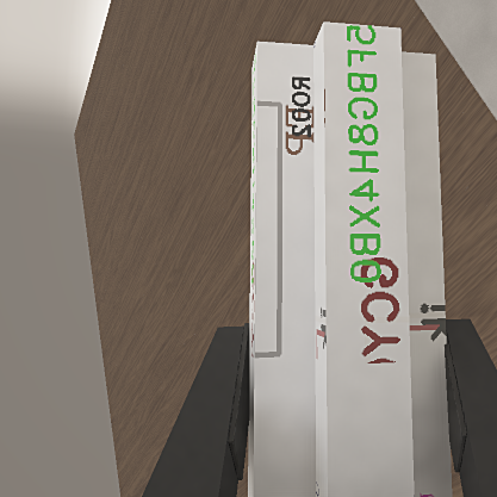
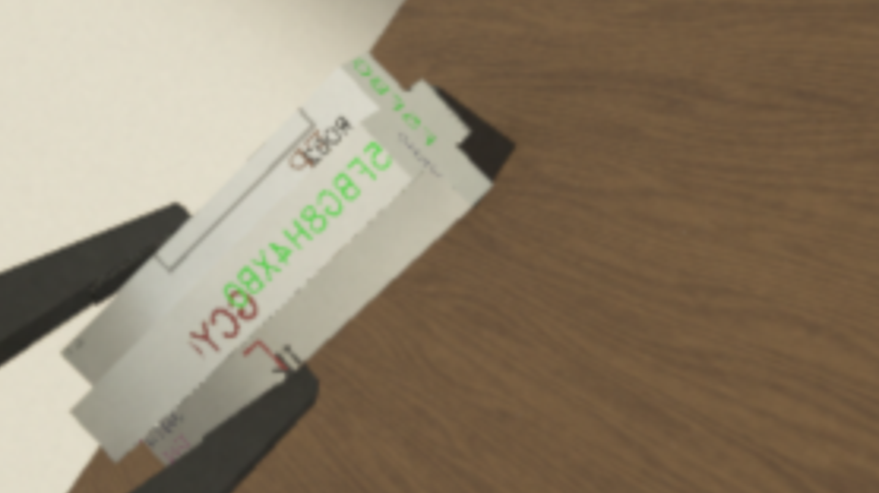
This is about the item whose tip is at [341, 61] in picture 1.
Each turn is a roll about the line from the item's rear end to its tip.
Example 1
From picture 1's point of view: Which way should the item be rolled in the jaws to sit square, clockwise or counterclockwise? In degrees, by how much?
counterclockwise, 12°
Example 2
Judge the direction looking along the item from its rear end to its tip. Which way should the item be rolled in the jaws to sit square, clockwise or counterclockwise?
counterclockwise
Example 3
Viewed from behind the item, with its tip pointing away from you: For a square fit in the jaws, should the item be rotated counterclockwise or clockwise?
counterclockwise
